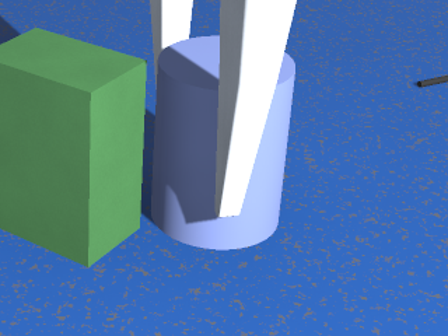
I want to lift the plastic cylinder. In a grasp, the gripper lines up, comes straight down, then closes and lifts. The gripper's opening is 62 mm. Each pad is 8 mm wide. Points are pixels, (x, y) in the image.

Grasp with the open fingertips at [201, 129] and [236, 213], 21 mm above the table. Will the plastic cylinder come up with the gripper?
Yes.
